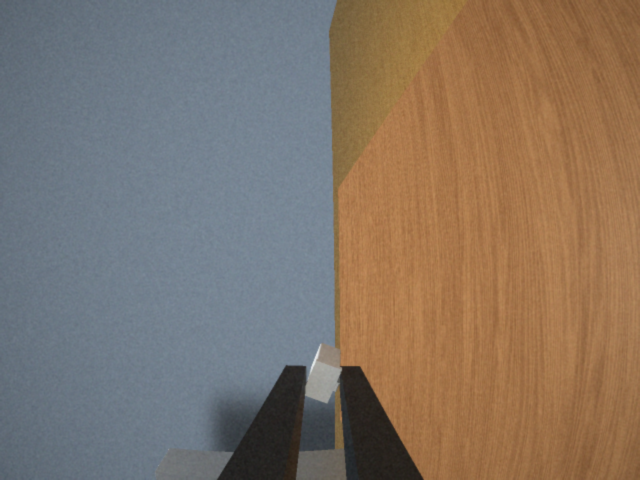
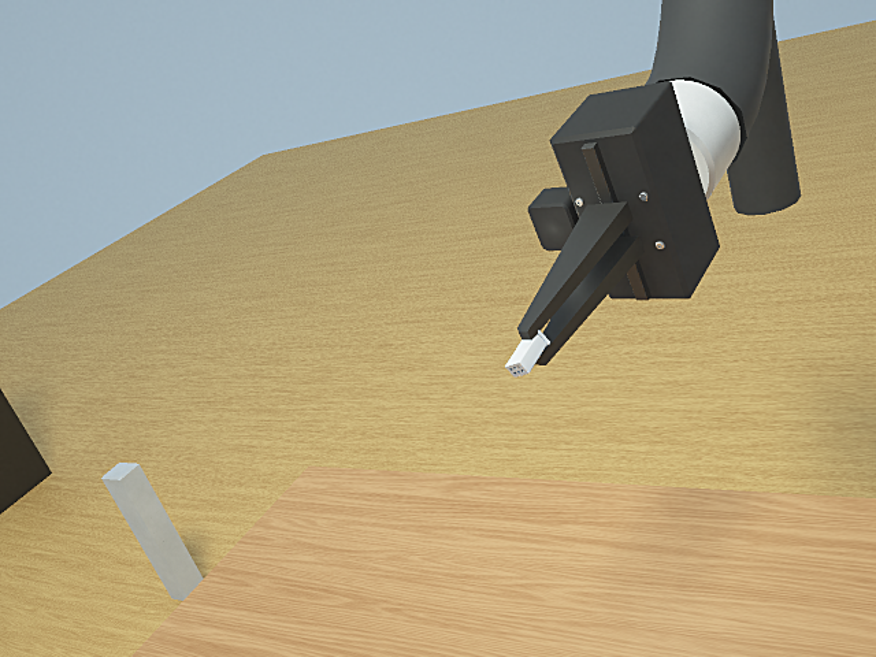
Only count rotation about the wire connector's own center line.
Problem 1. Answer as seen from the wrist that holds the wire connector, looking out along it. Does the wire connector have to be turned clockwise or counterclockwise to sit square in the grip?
Counterclockwise
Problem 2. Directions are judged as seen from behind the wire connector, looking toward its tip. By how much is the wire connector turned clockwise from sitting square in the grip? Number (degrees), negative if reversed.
20
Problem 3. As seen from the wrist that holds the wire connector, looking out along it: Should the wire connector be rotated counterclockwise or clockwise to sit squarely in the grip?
Counterclockwise
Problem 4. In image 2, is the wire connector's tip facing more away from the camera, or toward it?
Toward
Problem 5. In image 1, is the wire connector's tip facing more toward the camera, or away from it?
Away
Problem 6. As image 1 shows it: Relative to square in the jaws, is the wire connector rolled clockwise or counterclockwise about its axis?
Clockwise
